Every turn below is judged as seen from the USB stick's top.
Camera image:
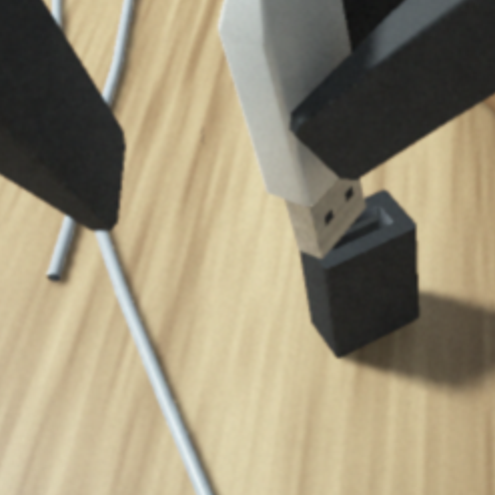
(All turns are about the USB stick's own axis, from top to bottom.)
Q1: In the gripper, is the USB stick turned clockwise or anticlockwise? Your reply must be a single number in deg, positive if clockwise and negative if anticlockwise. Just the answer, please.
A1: -27
